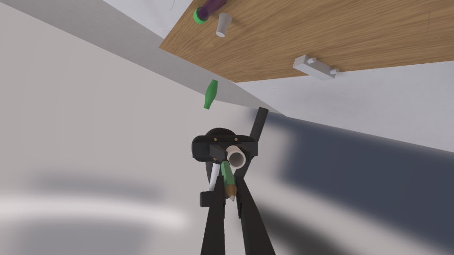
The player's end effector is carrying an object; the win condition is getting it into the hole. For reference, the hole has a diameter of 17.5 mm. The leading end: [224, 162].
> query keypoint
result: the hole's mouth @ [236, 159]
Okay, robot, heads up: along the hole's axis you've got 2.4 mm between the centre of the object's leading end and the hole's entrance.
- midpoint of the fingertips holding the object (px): [229, 182]
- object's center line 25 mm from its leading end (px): [226, 167]
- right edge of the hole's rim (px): [243, 159]
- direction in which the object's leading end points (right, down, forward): [-0.06, -0.03, 1.00]
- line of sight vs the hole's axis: 12.8 deg
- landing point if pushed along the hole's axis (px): [224, 162]
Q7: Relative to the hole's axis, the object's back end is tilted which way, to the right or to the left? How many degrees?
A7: 0.0 deg
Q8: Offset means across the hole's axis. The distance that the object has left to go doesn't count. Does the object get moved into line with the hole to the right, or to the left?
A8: right
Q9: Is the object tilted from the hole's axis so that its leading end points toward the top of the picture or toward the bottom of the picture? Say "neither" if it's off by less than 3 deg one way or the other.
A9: neither
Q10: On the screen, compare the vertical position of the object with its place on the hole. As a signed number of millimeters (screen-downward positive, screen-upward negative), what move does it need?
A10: -3.3 mm
